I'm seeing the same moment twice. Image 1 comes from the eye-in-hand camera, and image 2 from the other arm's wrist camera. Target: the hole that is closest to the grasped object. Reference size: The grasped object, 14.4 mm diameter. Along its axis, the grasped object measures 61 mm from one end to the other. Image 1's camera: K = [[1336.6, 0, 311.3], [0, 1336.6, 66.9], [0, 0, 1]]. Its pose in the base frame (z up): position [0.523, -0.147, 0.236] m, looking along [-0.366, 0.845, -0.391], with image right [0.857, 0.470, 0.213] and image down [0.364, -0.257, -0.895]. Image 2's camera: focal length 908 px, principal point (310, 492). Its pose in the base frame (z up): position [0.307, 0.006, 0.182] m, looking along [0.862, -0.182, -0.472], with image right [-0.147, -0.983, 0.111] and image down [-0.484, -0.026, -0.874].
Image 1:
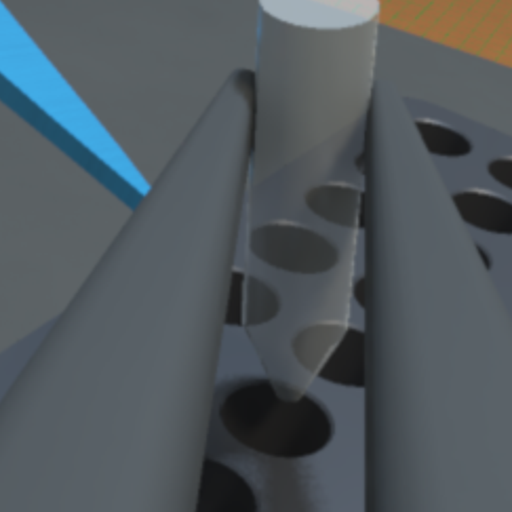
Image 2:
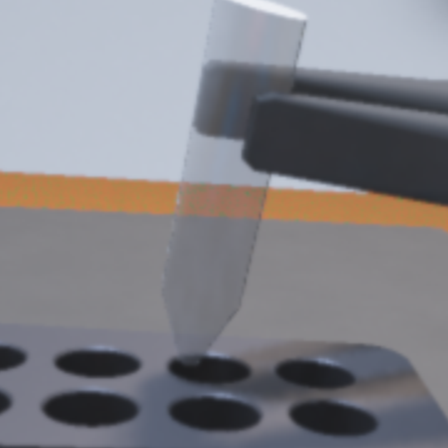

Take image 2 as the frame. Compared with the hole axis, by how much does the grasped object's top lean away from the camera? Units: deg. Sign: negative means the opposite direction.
-5
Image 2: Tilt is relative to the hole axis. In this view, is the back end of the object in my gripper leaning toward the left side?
No
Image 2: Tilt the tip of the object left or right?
Right
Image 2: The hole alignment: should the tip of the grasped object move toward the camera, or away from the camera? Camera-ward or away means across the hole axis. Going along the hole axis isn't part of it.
Away
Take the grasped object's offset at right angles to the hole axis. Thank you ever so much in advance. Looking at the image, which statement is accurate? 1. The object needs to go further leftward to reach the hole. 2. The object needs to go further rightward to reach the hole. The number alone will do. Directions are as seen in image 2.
2
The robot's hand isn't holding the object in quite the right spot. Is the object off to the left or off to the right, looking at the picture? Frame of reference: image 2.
It's off to the left.
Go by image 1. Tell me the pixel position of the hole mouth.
(277, 417)
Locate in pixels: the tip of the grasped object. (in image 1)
(289, 392)
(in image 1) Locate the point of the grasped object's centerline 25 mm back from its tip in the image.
(300, 247)
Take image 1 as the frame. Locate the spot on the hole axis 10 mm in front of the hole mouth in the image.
(292, 358)
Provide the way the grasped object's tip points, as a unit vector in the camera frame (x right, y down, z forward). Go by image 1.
[-0.07, 0.88, 0.47]
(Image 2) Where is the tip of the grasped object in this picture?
(188, 360)
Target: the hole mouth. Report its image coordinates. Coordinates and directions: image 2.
(209, 367)
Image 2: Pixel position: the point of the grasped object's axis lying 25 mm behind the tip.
(214, 231)
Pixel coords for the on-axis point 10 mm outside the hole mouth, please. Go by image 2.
(212, 316)
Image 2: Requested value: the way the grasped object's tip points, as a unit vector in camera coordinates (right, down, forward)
[-0.25, 0.81, 0.52]
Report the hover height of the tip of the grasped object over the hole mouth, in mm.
1.4
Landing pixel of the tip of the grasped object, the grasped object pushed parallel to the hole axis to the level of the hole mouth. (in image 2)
(187, 367)
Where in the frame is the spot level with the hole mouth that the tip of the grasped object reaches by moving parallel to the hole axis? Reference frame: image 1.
(287, 400)
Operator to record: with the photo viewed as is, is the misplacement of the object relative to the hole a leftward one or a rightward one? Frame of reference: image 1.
Rightward
